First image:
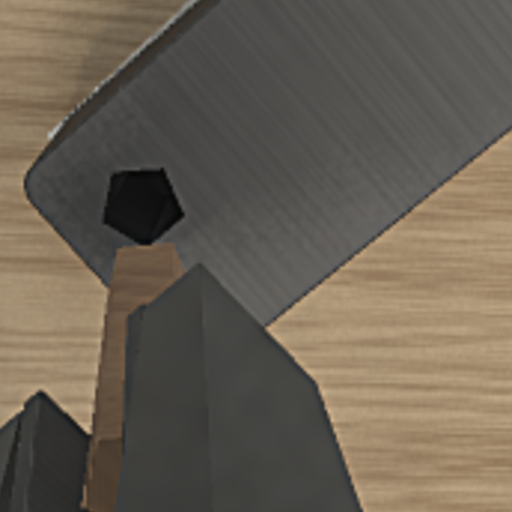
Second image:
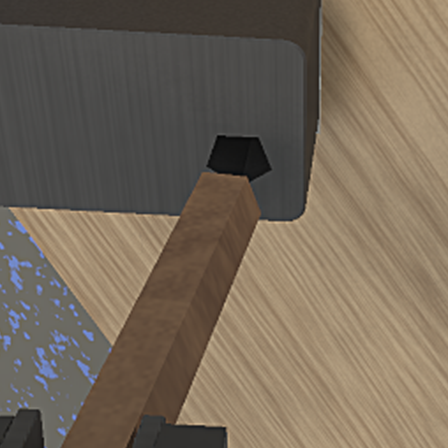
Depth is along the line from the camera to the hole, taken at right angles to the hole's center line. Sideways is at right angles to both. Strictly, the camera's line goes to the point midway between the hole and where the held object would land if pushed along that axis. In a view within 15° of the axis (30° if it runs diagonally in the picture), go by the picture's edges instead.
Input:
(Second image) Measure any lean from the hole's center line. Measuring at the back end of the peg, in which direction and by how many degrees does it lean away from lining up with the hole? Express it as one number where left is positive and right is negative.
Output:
+7°
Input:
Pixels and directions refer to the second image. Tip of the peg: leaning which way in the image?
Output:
Right
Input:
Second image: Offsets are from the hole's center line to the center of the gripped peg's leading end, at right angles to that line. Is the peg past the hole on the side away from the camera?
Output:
No
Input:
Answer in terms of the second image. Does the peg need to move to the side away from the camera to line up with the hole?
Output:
Yes
